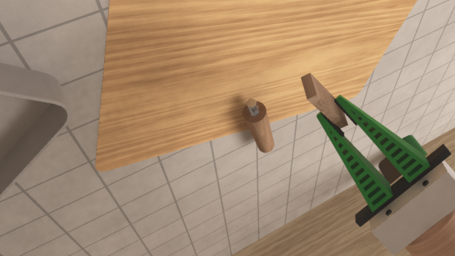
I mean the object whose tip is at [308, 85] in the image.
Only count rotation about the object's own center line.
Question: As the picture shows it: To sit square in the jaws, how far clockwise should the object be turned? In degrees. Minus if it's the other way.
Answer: -16

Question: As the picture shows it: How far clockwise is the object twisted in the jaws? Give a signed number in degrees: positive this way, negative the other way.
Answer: 16

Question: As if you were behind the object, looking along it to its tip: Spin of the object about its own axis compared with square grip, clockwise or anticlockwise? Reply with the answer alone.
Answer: anticlockwise
